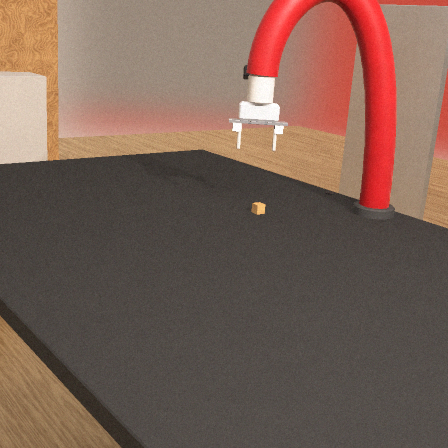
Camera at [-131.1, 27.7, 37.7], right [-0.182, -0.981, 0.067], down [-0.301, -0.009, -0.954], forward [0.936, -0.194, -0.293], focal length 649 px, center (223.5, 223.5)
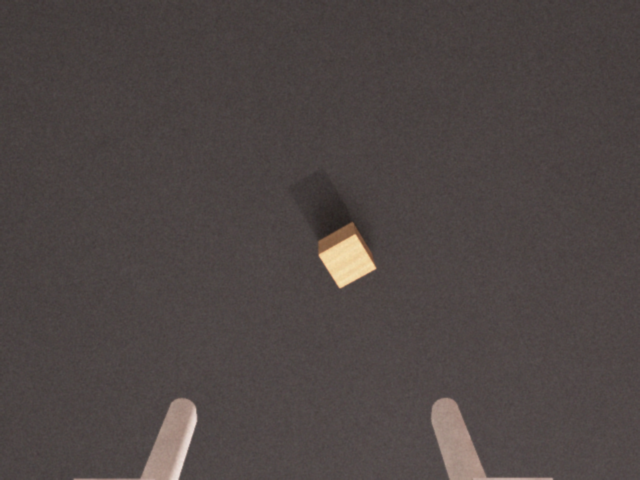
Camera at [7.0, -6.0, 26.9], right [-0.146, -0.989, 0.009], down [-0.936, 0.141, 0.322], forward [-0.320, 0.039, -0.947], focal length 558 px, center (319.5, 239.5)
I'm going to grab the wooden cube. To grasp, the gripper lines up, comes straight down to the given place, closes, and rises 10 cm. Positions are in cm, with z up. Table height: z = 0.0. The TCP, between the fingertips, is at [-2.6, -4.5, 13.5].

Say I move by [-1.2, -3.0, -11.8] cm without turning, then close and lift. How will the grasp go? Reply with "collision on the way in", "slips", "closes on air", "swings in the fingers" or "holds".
slips

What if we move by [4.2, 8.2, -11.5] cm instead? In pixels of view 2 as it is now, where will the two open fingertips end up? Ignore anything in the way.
[53, 203] and [196, 203]

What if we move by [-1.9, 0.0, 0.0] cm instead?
[211, 463] and [435, 462]
